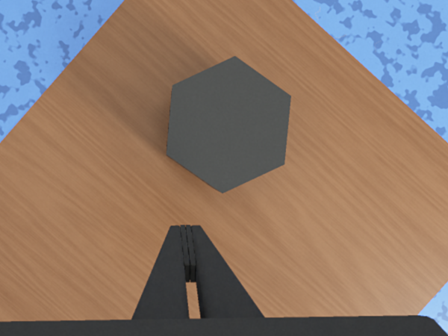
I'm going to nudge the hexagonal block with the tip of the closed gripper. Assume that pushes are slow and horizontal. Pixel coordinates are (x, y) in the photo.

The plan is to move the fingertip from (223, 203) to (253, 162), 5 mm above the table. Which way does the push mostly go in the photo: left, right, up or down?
up

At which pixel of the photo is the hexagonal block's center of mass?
(223, 128)

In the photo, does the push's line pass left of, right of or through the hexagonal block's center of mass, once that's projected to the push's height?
Right of it

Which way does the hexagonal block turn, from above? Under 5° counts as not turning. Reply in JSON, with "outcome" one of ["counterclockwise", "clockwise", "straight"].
{"outcome": "counterclockwise"}
